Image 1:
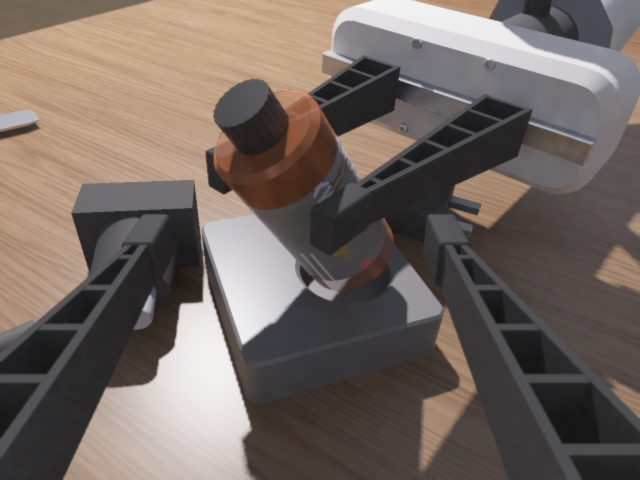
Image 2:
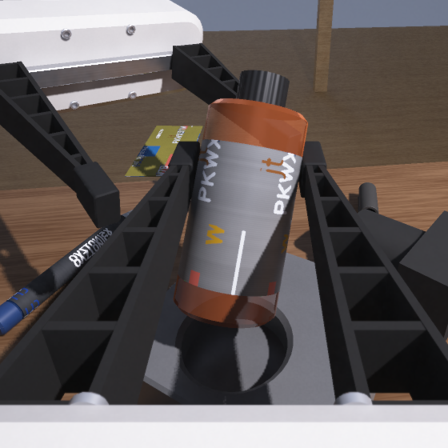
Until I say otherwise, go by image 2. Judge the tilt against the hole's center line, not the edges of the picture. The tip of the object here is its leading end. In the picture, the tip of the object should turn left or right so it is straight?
right
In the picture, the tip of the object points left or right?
left
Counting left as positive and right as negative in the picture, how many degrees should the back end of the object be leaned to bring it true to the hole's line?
13°
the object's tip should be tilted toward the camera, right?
no
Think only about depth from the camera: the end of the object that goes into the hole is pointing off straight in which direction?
Toward the camera
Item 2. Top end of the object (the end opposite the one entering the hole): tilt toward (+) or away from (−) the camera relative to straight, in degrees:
-29°
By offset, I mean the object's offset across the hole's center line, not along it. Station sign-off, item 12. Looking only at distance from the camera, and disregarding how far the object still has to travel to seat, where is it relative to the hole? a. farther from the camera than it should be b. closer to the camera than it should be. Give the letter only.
a
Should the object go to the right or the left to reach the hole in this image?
The right
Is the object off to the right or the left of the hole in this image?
The left
